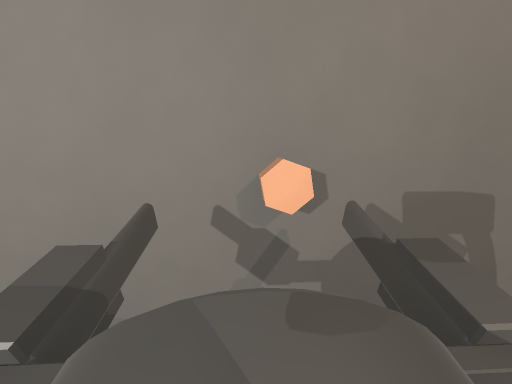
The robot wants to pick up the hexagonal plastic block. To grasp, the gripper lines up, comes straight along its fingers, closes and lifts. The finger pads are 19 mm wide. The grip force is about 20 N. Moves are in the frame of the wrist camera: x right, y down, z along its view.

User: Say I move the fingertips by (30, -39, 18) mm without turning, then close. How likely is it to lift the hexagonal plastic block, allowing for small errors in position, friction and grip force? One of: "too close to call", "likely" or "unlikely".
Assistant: unlikely

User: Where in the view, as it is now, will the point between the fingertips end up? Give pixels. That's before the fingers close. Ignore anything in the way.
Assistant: (296, 154)

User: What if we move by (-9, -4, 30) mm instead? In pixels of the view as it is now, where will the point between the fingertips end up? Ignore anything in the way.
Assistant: (240, 204)

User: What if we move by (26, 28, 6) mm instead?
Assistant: (292, 258)
